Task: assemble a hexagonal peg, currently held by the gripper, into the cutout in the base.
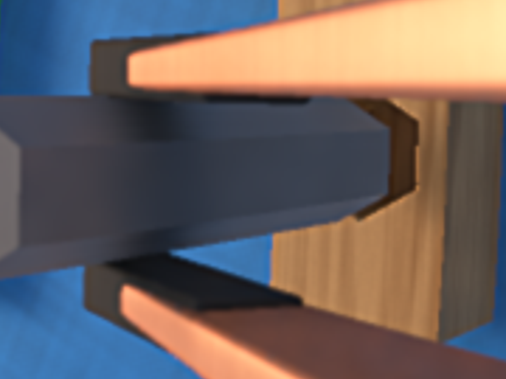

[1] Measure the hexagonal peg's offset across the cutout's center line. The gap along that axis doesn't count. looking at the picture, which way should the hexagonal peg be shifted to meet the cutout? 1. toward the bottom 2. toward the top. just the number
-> 2
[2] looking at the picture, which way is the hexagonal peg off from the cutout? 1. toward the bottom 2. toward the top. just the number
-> 1
